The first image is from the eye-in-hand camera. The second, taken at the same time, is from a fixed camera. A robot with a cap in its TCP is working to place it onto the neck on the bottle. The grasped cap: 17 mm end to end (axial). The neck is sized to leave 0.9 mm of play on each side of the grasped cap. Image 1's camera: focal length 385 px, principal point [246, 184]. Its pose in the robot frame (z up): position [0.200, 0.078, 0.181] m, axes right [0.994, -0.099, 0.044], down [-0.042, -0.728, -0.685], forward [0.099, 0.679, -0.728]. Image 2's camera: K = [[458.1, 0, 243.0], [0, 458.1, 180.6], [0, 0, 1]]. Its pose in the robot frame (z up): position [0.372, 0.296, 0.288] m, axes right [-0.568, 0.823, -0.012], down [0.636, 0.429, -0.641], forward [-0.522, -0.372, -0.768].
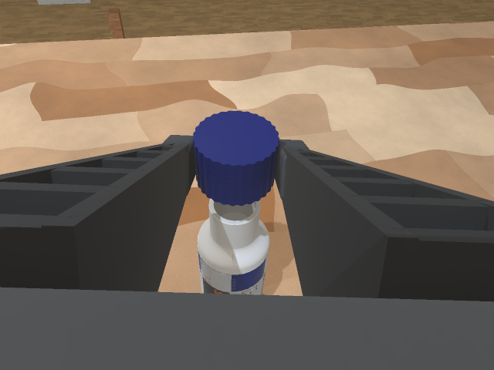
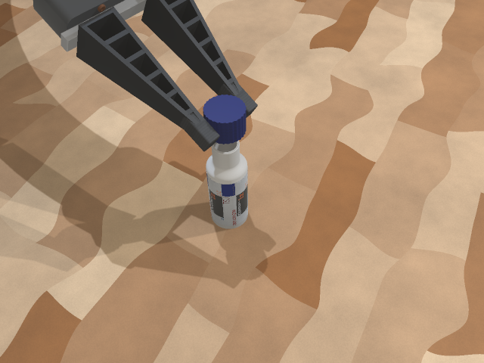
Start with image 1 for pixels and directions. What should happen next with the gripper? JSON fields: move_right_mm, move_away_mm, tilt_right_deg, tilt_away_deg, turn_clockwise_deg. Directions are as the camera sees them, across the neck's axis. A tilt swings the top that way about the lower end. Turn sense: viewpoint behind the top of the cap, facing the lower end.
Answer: {"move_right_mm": 0.1, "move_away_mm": -0.9, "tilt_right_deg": 0, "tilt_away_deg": 0, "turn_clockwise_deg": 0}
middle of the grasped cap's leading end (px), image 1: [235, 176]
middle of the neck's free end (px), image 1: [234, 203]
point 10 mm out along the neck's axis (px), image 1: [235, 184]
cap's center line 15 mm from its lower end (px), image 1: [236, 141]
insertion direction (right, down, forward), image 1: [-0.04, 0.68, 0.73]
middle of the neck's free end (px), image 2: [225, 143]
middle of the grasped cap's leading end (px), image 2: [225, 129]
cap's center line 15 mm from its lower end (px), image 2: [224, 111]
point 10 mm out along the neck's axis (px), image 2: [224, 132]
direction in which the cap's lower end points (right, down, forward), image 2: [0.01, 0.64, 0.77]
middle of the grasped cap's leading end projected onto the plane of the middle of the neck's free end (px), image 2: [226, 144]
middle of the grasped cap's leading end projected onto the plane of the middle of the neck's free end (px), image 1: [234, 202]
